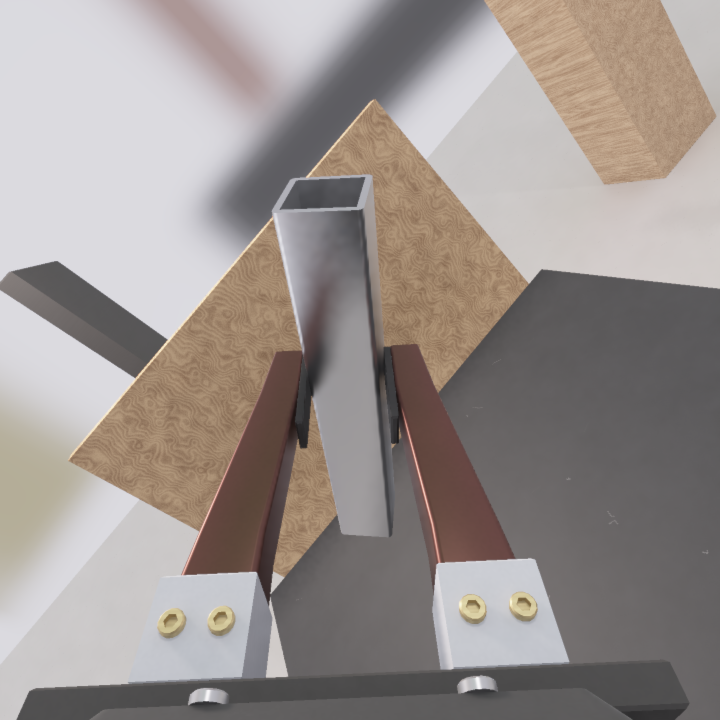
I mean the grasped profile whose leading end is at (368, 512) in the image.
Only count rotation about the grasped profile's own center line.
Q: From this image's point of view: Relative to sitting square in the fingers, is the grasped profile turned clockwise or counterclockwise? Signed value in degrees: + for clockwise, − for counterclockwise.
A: 8.4
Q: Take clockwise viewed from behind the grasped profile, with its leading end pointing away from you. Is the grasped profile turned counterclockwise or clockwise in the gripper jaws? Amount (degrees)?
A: 8.4° clockwise
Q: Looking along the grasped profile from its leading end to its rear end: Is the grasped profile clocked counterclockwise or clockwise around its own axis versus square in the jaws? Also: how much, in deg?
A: 8.4° counterclockwise
